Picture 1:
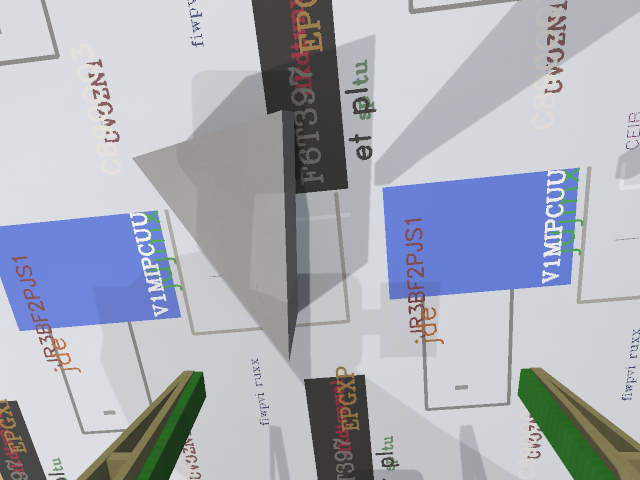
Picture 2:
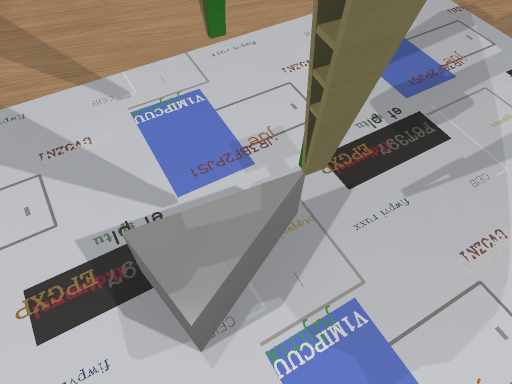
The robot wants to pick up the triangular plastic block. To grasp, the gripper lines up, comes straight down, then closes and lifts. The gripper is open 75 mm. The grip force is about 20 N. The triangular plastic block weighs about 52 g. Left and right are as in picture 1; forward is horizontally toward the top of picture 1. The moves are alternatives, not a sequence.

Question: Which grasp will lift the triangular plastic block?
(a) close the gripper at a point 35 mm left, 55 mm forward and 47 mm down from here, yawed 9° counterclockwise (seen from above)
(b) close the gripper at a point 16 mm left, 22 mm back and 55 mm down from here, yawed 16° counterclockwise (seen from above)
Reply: (a)
